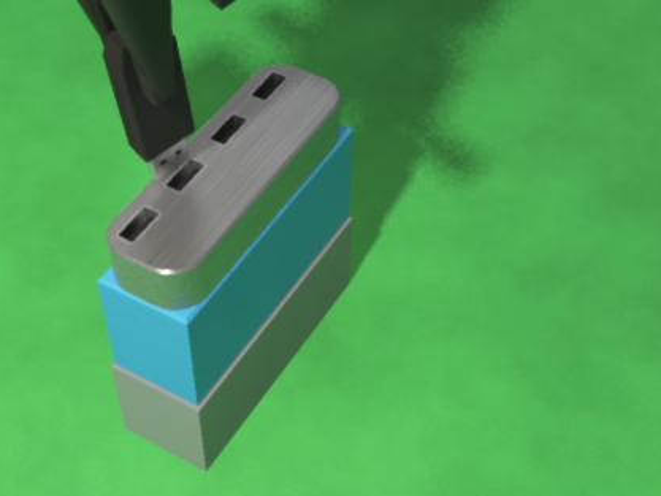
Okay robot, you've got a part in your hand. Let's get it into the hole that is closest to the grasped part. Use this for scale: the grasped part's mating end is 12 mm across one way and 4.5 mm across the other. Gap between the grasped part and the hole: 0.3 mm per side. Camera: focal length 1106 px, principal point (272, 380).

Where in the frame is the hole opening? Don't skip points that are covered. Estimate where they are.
(185, 175)
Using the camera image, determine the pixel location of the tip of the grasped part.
(169, 164)
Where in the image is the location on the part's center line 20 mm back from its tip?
(157, 119)
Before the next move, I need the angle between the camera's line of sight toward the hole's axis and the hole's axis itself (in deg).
47°
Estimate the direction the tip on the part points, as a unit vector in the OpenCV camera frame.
[0.07, 0.44, 0.90]
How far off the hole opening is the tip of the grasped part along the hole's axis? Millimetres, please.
1 mm
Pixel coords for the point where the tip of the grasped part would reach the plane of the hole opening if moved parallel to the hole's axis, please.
(169, 168)
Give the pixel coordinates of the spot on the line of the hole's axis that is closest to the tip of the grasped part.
(184, 172)
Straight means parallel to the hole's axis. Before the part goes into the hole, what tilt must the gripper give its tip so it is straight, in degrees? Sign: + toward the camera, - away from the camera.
+10°
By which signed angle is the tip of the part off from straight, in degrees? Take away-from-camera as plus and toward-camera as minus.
+10°
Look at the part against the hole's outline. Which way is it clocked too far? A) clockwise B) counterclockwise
A
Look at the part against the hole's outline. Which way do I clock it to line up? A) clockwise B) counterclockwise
B
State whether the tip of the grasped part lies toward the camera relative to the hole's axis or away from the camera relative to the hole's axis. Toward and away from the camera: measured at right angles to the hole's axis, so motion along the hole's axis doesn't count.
away
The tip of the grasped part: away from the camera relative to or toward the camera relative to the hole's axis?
away
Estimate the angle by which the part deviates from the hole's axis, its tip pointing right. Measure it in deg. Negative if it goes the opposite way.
4
